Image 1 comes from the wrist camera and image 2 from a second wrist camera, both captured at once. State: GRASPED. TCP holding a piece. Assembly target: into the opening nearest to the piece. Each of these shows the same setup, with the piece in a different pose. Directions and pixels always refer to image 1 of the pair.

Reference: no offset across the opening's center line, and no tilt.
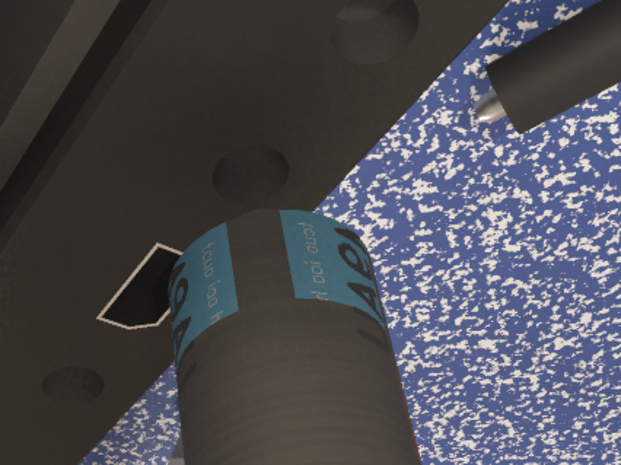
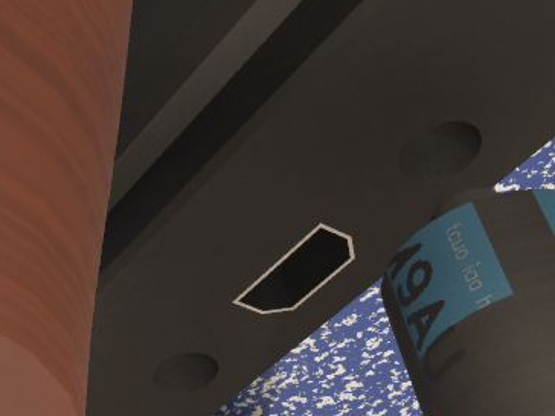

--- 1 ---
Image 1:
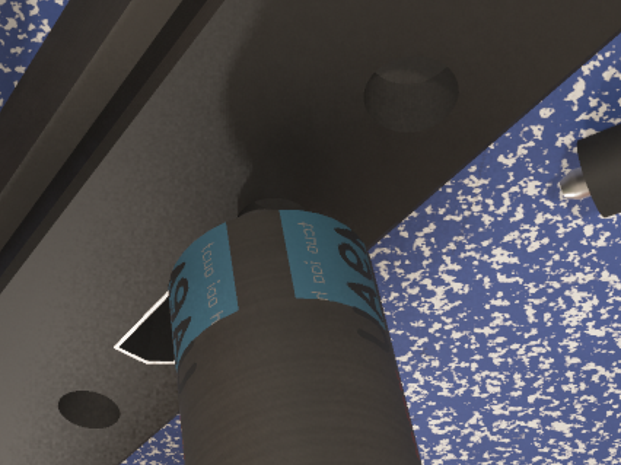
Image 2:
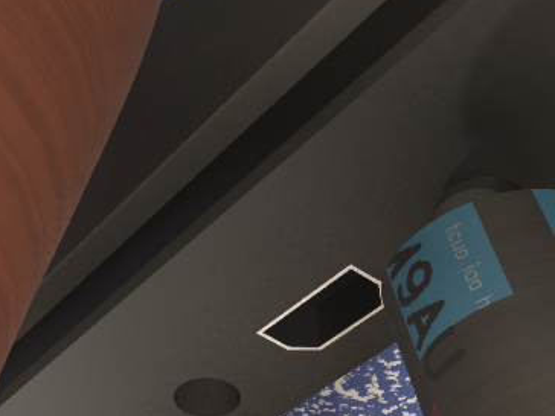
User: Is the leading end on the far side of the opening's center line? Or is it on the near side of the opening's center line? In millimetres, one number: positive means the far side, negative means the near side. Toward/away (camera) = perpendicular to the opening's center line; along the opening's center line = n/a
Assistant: -0.2
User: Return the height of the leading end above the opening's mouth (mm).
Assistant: 1.7

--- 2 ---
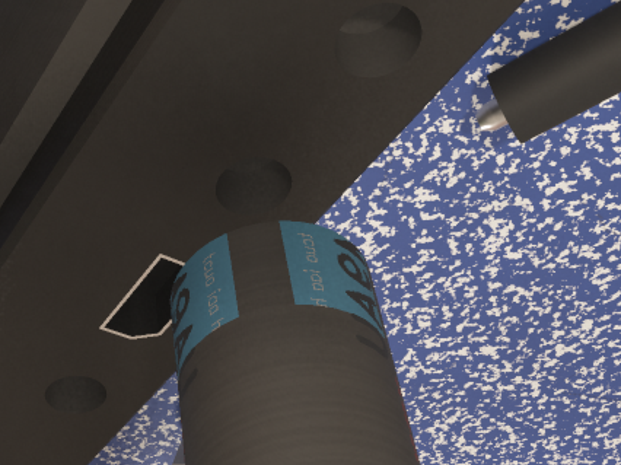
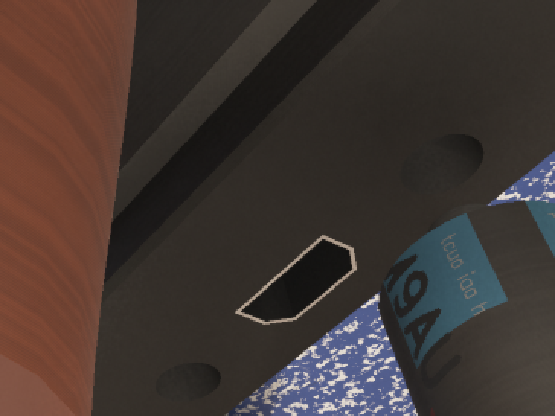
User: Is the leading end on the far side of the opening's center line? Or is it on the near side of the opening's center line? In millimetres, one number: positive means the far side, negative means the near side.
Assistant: 1.7
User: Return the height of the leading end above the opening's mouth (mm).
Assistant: 12.1
